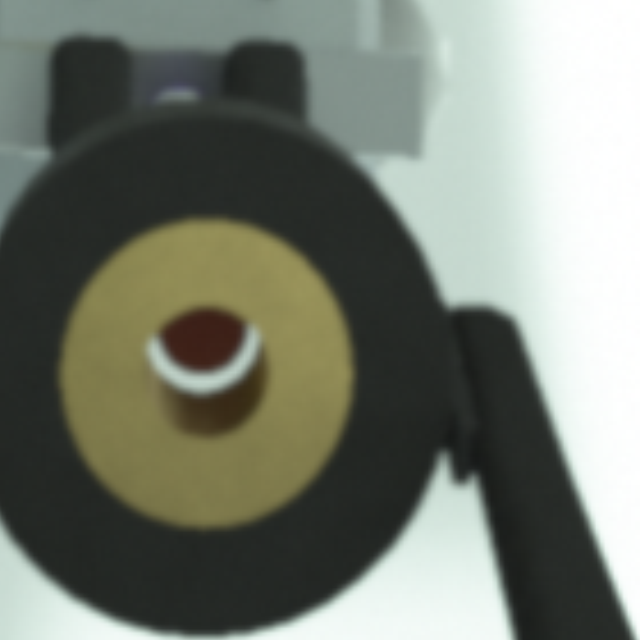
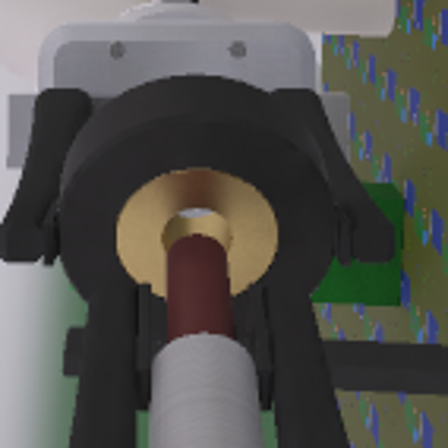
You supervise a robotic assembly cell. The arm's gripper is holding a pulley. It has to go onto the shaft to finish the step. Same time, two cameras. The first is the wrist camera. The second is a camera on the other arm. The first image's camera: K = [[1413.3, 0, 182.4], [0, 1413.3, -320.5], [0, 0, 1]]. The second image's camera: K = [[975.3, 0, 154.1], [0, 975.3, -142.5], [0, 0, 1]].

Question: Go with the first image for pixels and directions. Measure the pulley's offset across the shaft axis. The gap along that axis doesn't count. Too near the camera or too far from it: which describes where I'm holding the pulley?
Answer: Too near the camera.

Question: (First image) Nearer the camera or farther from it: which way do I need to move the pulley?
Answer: Farther from it.
